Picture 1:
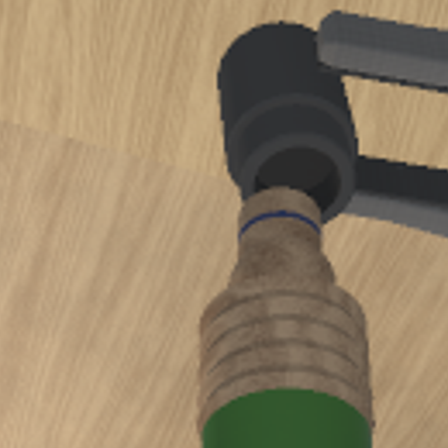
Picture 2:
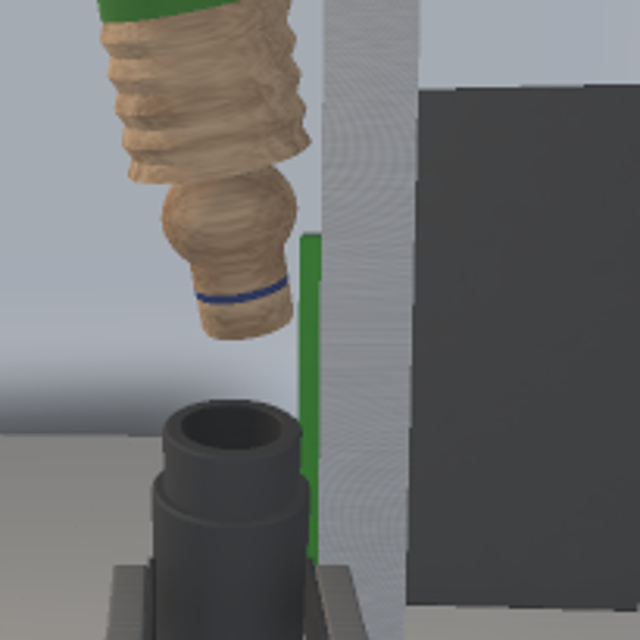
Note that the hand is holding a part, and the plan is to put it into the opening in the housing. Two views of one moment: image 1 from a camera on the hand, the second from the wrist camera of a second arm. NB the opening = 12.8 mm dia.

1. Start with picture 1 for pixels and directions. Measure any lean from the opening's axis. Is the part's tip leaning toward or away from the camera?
It's leaning toward the camera.

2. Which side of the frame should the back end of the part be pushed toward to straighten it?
Right

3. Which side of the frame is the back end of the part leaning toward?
Left

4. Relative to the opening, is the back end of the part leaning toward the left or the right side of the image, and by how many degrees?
Toward the left side, 5 degrees

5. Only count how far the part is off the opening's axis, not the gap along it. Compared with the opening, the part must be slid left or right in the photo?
Right

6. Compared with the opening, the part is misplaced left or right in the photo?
Left

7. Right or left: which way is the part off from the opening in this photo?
It's off to the left.

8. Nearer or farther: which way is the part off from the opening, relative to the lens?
Nearer
